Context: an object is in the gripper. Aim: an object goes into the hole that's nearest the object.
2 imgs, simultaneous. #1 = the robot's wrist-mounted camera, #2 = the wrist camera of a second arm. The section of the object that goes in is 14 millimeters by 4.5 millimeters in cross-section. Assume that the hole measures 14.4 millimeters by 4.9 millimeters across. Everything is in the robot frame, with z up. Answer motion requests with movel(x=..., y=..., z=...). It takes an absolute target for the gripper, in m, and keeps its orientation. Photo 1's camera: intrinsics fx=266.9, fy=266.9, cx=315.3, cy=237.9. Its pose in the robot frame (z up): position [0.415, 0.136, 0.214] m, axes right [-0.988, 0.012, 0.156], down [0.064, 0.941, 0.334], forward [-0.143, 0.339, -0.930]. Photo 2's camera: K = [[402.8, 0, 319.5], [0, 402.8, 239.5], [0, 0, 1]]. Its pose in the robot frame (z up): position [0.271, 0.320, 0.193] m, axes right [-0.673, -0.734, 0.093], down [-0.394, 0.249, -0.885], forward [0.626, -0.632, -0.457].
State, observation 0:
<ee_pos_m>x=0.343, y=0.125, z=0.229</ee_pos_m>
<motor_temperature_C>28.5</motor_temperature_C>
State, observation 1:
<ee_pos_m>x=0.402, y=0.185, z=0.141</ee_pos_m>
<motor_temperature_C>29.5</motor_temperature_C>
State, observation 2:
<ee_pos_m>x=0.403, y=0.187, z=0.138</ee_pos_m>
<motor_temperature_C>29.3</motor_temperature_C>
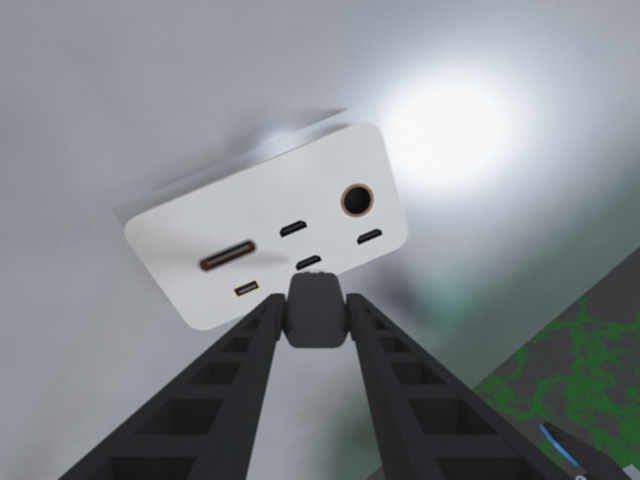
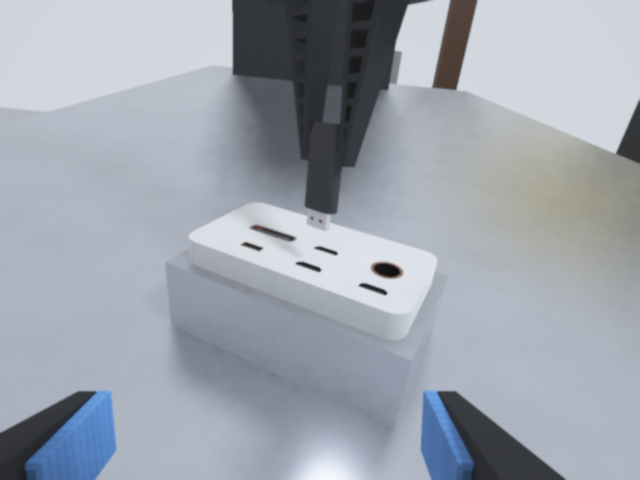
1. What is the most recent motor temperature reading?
29.3 C

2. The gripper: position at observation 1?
x=0.402, y=0.185, z=0.141

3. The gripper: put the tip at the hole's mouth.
movel(x=0.403, y=0.191, z=0.117)
